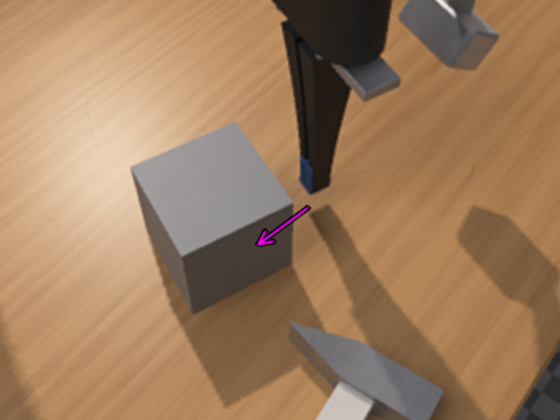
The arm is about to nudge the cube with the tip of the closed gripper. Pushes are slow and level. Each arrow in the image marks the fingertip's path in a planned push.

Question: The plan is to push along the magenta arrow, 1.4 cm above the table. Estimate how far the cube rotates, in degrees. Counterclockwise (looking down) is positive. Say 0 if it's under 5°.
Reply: -12

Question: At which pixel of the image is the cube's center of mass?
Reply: (214, 217)

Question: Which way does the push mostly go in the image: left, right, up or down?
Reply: left

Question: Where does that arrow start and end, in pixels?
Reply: From (307, 207) to (258, 244)
